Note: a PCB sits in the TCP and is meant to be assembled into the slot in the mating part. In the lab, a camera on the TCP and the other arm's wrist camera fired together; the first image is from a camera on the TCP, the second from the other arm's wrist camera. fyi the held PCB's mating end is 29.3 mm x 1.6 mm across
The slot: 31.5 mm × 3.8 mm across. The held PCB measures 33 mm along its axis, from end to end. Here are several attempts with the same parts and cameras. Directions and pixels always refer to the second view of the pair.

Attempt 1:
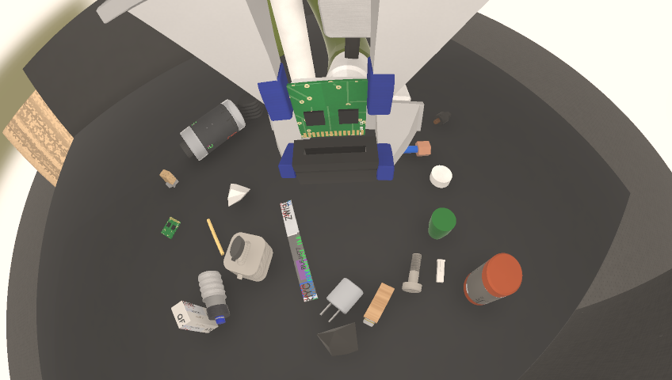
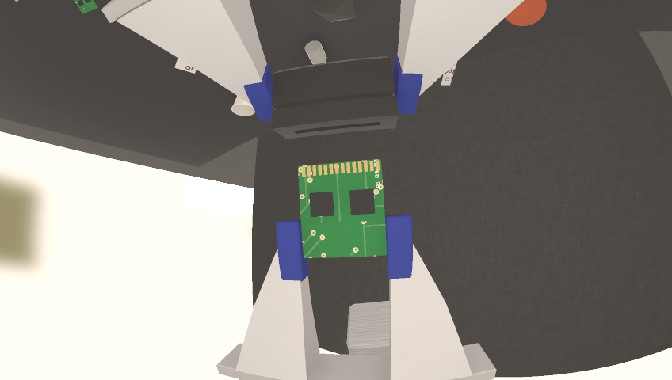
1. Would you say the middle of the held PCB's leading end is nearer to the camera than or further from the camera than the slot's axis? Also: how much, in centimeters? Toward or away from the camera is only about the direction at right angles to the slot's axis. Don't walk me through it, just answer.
0.00 cm

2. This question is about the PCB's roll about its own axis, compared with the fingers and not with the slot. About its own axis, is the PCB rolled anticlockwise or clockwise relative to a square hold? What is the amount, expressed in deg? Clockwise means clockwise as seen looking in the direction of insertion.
0°

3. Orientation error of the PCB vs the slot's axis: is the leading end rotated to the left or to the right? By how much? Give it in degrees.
0°

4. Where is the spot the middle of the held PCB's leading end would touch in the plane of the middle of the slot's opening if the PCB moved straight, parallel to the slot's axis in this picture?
(336, 127)

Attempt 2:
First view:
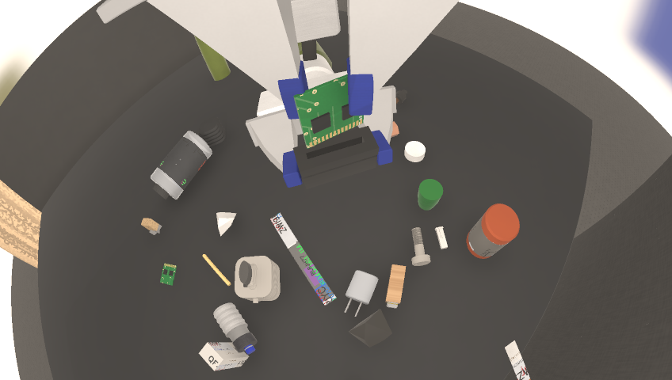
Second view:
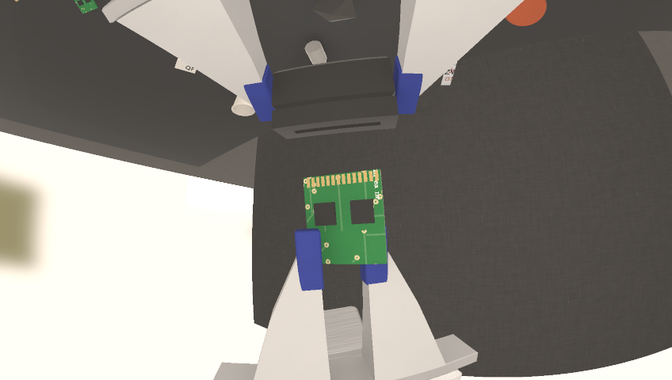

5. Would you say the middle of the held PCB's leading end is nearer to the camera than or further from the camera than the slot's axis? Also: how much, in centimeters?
0.34 cm further

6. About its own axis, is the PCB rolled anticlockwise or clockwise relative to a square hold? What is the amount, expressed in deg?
28° anticlockwise

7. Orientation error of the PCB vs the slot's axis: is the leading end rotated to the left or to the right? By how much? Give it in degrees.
1° left

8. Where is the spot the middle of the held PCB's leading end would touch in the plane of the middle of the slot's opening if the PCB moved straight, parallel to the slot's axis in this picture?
(337, 130)

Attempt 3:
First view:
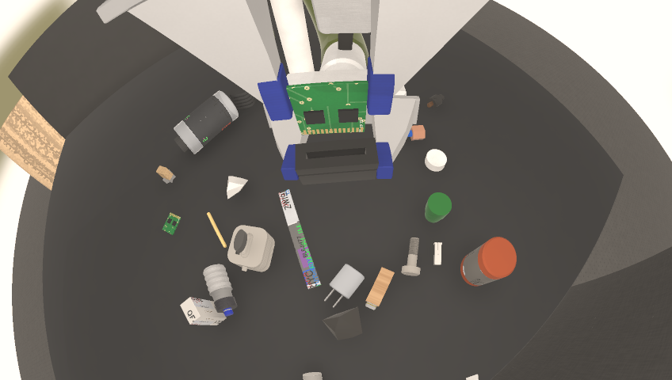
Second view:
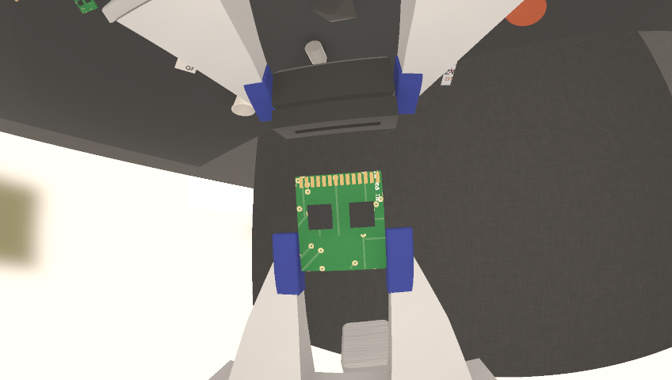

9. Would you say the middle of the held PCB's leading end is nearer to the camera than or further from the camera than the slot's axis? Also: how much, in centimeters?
0.24 cm nearer

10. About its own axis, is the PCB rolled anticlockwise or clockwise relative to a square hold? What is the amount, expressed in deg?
0°

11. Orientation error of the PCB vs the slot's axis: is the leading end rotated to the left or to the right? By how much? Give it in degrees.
0°

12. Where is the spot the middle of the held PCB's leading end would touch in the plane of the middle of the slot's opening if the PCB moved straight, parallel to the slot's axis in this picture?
(334, 125)

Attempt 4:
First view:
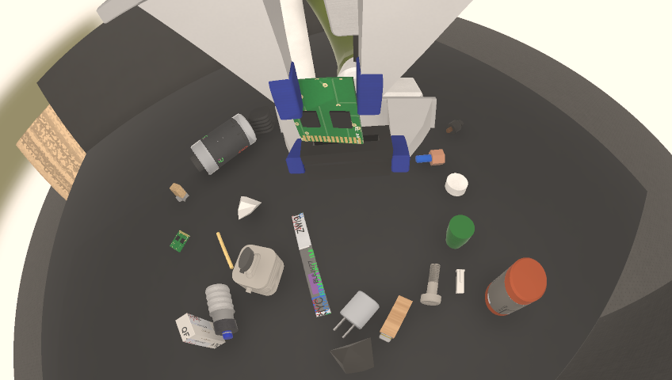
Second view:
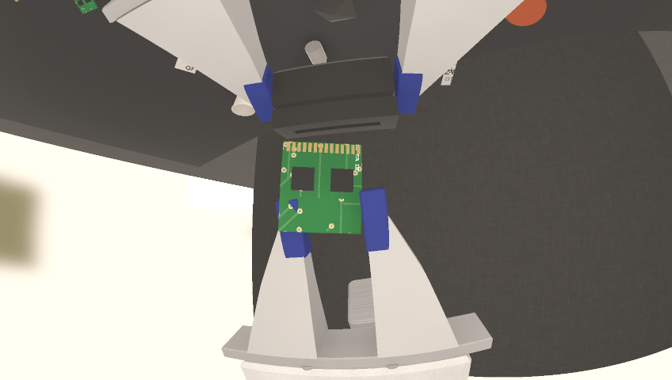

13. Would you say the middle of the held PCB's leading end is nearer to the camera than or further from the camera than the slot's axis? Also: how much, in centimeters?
0.49 cm further

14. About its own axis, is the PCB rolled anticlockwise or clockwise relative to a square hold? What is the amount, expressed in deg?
15° clockwise

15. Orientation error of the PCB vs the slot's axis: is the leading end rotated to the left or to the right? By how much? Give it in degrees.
5° right

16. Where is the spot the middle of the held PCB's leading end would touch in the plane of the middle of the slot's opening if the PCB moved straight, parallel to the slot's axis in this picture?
(322, 132)
